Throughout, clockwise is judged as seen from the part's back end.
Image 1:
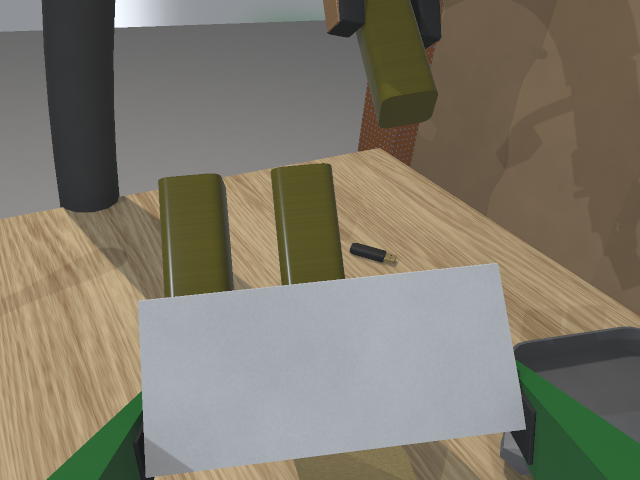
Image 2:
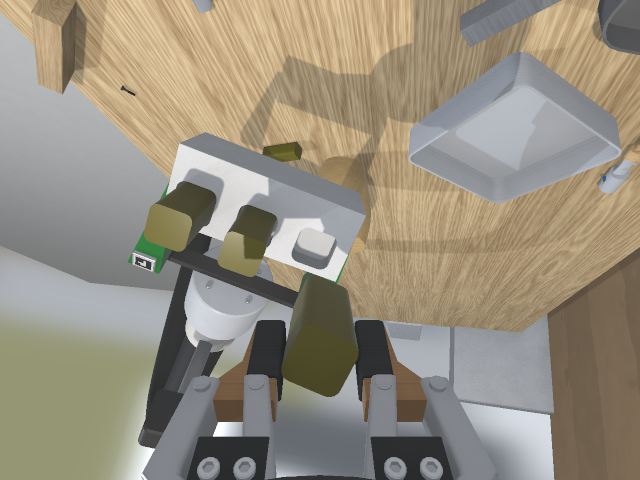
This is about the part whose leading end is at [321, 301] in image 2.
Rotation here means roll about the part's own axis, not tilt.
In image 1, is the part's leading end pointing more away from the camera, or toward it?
toward
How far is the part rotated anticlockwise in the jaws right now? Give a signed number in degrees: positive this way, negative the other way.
-25
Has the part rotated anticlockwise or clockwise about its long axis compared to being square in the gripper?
clockwise
